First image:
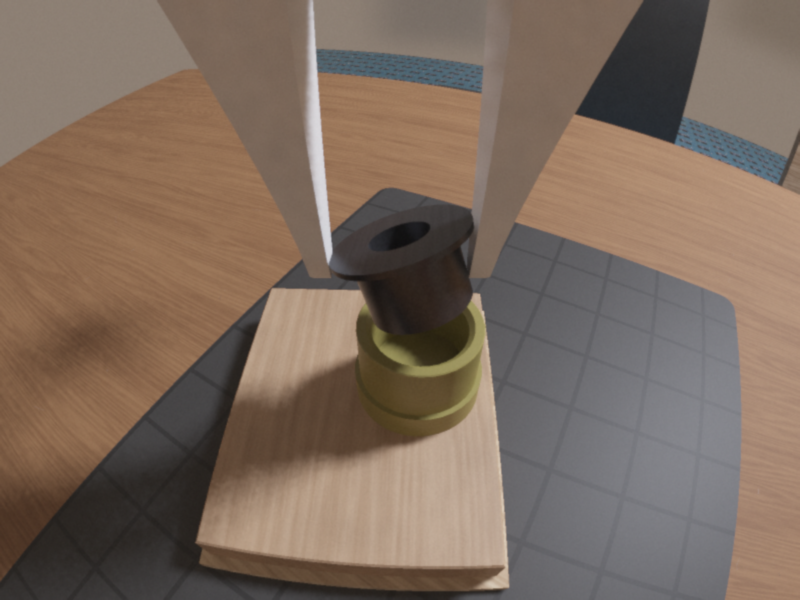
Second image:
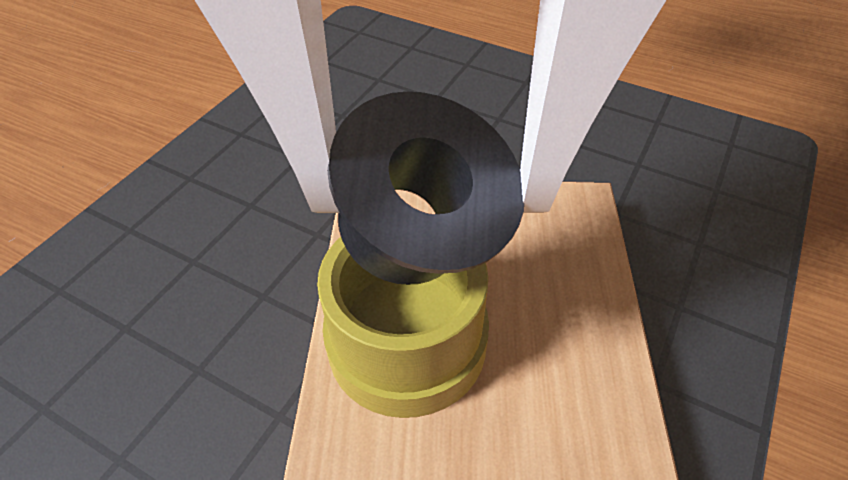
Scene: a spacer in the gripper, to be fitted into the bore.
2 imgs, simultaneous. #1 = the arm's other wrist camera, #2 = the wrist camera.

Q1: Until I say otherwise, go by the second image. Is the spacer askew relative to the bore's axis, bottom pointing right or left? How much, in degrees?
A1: 17° left
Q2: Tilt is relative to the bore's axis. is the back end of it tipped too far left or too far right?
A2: right
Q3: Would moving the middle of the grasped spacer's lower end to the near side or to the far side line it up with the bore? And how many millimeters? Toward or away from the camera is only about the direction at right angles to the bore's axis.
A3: 4.9 mm to the near side
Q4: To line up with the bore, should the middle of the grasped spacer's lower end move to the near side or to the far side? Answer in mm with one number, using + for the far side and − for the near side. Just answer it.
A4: -4.9
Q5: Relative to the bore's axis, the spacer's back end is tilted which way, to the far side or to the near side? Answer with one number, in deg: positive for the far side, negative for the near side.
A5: -15
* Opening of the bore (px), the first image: [420, 324]
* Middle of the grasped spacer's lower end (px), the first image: [422, 302]
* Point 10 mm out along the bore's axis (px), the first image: [421, 304]
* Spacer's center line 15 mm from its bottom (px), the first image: [408, 262]
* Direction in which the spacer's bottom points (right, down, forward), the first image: [0.30, 0.83, 0.47]
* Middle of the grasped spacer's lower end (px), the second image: [402, 223]
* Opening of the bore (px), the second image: [403, 274]
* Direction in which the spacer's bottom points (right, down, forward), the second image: [-0.30, 0.41, 0.86]
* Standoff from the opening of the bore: 15.4 mm
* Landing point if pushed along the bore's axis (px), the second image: [404, 260]
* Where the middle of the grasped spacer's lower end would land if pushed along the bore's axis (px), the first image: [420, 334]
